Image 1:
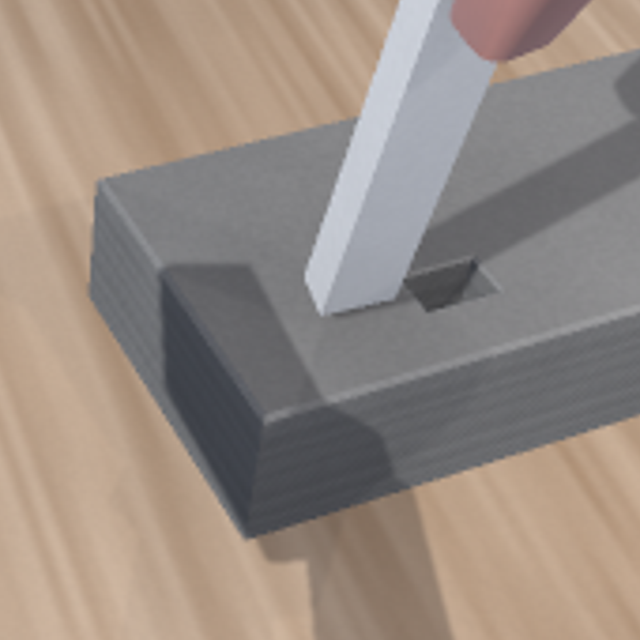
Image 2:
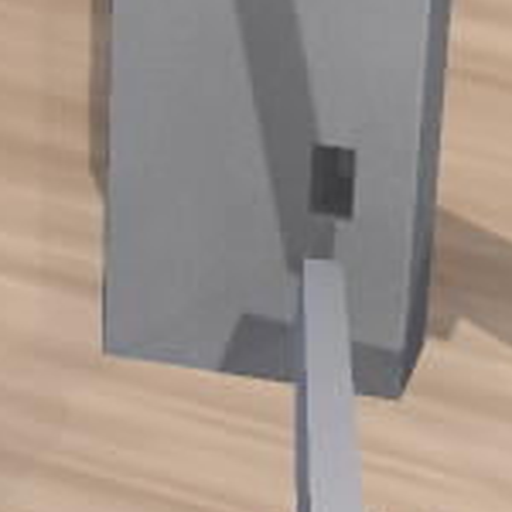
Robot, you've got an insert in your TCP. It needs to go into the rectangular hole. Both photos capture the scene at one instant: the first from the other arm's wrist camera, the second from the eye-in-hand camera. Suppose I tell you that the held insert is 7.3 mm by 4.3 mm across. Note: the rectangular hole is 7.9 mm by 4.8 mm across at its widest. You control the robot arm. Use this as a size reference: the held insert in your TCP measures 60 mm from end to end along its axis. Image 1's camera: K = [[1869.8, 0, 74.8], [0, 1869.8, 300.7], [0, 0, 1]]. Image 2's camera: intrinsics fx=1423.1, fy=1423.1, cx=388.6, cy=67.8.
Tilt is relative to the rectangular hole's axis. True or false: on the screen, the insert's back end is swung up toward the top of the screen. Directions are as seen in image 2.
False
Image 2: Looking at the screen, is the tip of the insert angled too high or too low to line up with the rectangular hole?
Too high
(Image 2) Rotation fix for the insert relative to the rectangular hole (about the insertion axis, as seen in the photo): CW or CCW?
CCW
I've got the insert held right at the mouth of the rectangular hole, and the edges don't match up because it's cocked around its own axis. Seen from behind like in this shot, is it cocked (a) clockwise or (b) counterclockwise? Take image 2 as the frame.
a
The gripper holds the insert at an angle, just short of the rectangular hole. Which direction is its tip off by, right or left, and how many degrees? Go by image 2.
Left, 15 degrees
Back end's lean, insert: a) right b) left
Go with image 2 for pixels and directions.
a
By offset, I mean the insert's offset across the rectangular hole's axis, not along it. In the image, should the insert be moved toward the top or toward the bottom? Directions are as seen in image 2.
Top
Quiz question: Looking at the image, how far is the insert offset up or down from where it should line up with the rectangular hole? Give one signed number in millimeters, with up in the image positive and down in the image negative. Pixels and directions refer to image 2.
-11 mm
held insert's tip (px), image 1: [349, 287]
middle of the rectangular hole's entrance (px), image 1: [450, 283]
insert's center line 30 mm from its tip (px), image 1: [427, 86]
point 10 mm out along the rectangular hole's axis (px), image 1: [470, 201]
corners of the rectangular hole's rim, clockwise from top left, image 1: [401, 276], [472, 257], [500, 289], [428, 309]
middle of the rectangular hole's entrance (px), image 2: [330, 181]
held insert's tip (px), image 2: [317, 290]
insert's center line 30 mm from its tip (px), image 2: [325, 444]
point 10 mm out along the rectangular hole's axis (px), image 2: [307, 210]
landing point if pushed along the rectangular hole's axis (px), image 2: [324, 280]
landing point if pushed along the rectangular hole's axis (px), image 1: [344, 312]
